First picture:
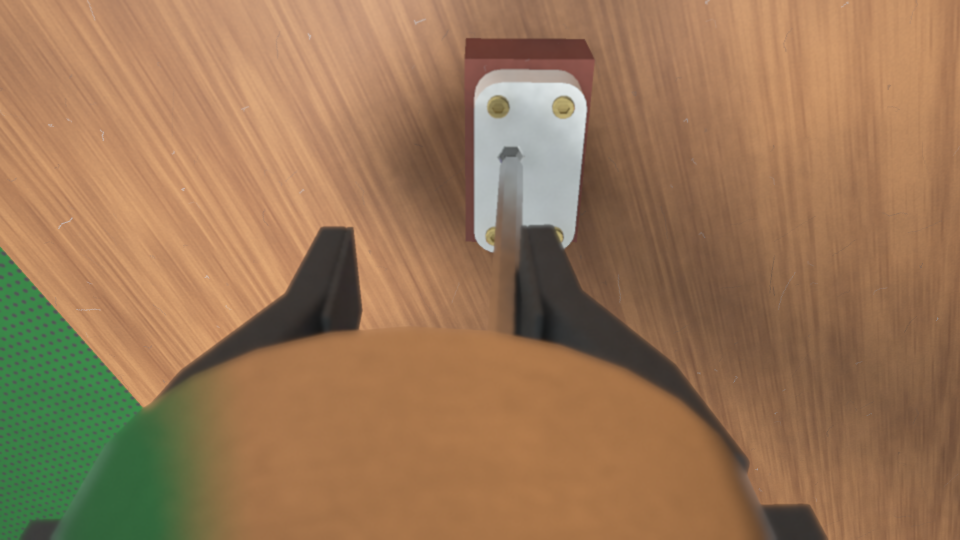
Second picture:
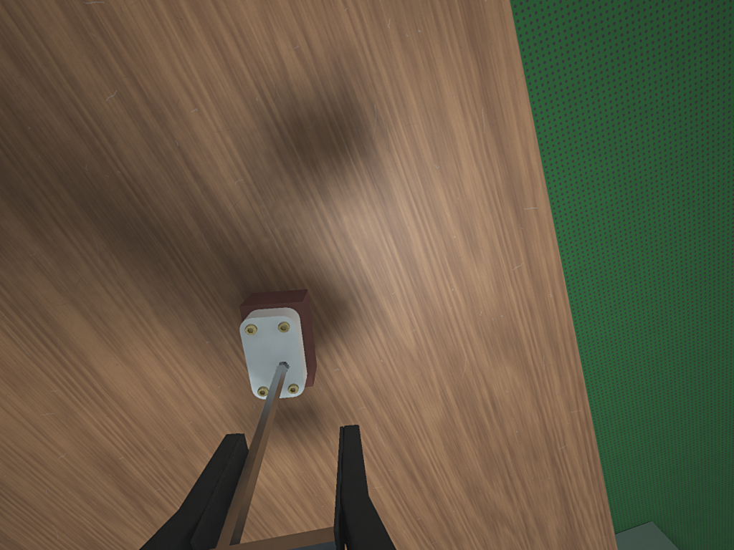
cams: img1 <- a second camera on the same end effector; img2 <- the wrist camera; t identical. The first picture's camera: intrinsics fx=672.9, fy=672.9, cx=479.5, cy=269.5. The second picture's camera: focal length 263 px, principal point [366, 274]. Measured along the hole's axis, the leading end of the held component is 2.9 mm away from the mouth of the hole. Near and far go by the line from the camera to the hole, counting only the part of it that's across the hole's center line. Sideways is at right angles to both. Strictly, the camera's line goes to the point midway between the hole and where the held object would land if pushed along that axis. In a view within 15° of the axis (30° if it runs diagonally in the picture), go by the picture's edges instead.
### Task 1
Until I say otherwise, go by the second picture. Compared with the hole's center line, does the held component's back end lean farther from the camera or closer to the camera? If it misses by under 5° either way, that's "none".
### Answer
none
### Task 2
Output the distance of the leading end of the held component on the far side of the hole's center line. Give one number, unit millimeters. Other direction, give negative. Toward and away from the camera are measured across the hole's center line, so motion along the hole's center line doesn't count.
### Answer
-1
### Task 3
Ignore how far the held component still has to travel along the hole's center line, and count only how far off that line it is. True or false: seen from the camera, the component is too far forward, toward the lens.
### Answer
True
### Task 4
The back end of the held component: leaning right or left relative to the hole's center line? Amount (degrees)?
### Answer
Right, 2°
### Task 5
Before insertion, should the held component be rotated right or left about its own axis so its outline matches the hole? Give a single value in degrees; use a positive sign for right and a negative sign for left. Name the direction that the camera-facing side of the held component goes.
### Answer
0
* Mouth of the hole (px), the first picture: [511, 157]
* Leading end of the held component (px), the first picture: [511, 165]
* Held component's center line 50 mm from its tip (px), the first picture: [506, 290]
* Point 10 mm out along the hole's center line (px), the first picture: [512, 175]
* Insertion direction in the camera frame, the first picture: [0.00, -0.55, 0.83]
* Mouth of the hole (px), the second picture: [283, 366]
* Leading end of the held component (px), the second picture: [281, 369]
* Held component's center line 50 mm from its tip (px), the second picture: [251, 467]
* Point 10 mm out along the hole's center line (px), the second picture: [278, 380]
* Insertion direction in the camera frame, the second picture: [-0.07, -0.28, 0.96]
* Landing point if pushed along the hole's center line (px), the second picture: [283, 365]
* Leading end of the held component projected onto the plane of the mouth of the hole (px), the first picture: [511, 160]
